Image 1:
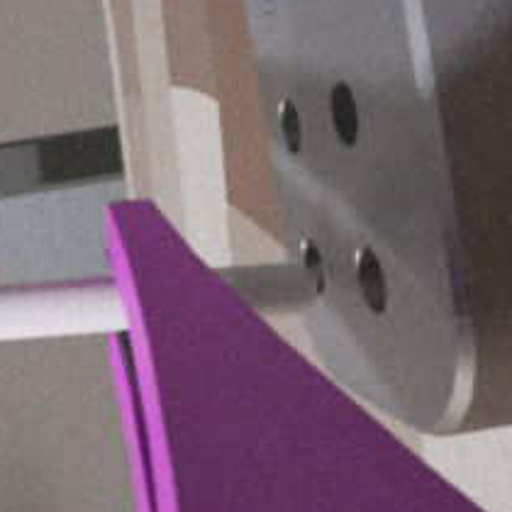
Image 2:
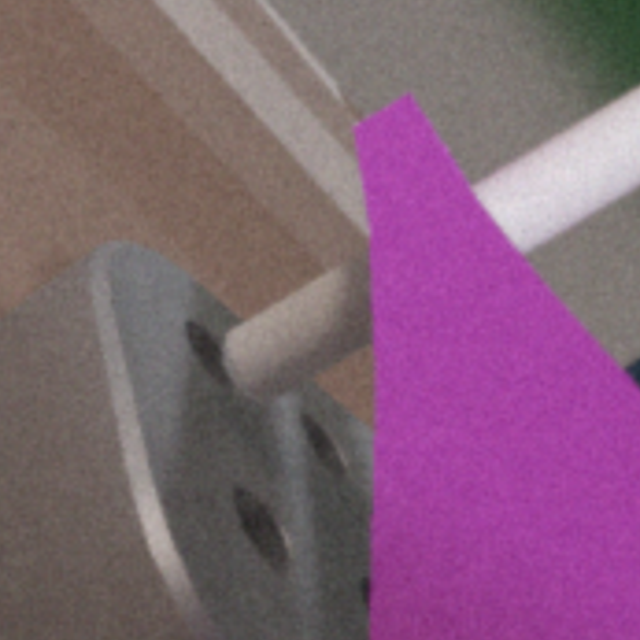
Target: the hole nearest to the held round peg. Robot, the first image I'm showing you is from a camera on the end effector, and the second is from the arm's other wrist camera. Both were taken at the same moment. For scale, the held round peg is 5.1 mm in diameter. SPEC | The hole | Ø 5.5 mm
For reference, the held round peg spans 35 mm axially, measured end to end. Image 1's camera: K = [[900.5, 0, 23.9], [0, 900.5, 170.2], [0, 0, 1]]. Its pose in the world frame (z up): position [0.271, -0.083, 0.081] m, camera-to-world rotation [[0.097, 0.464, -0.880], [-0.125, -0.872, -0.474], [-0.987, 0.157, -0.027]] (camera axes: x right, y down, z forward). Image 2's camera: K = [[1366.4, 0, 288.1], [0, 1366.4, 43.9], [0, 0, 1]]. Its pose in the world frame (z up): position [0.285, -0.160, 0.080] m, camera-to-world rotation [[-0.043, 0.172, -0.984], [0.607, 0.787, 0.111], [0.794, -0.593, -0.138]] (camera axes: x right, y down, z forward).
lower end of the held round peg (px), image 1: [310, 287]
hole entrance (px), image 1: [312, 265]
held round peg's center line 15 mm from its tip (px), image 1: [153, 299]
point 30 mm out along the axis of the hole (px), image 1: [13, 314]
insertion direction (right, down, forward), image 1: [0.99, -0.16, 0.03]
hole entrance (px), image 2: [212, 354]
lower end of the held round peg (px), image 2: [237, 374]
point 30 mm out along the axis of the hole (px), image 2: [586, 87]
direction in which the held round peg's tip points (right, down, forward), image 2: [-0.84, 0.53, 0.11]
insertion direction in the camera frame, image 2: [-0.79, 0.59, 0.14]
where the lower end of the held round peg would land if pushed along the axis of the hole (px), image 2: [213, 391]
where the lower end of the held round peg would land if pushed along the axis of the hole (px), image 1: [330, 283]
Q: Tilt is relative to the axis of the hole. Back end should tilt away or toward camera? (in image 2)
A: toward
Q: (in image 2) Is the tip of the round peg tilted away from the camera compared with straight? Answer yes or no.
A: no
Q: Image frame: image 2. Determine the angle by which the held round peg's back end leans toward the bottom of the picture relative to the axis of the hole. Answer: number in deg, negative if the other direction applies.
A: +4
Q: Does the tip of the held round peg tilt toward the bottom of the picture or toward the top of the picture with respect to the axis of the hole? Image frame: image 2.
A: up
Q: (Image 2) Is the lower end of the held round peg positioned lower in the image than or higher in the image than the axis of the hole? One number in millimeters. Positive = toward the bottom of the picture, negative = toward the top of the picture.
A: +2
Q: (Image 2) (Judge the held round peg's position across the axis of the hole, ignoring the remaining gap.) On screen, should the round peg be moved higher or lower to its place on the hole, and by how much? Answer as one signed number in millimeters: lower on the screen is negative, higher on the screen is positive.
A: +2 mm
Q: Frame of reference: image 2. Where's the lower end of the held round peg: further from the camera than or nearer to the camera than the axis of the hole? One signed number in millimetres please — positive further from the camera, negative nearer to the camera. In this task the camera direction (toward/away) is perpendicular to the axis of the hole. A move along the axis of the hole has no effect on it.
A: -4
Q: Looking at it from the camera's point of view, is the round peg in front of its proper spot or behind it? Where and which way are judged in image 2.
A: front
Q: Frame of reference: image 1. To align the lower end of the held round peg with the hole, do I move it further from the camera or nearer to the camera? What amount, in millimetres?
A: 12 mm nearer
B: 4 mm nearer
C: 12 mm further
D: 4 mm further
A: D
